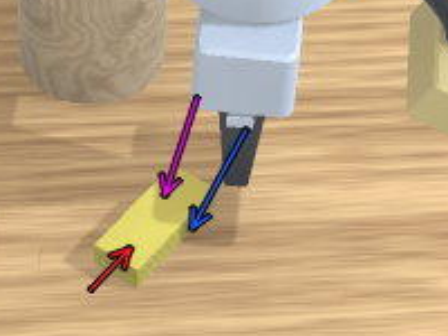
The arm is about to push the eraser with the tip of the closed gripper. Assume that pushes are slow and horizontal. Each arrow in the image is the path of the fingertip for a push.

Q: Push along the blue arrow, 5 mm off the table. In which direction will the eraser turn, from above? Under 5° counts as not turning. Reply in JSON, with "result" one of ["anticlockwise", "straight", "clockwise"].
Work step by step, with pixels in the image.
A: The push goes from (246, 129) to (192, 227).
In the image, it goes mostly down.
The center of mass is at (154, 225).
The push's line passes right of the center of mass.
Pushing down, right of the center of mass, turns it clockwise.
Answer: {"result": "clockwise"}
